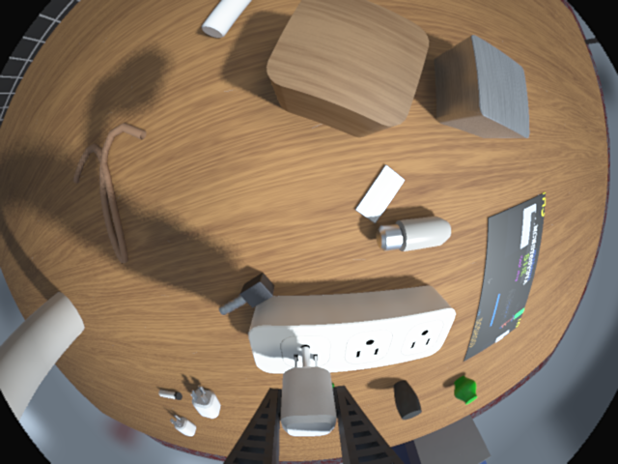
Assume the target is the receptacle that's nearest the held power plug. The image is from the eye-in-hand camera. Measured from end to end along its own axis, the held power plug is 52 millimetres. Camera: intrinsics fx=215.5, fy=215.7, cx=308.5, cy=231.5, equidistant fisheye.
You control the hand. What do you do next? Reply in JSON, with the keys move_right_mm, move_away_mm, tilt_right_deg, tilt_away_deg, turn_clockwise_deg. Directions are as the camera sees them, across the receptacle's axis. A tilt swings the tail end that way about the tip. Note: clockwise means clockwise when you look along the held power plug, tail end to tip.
{"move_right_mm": 0.0, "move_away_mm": 0.2, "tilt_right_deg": 0, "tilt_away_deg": 0, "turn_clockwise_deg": 0}
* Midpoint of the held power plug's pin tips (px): (305, 354)
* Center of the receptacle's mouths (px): (305, 353)
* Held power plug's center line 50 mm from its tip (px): (308, 426)
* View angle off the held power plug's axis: 51°
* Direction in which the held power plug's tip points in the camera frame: [-0.04, -0.32, 0.95]
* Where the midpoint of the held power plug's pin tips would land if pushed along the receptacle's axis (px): (305, 352)
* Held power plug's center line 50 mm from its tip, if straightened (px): (308, 426)
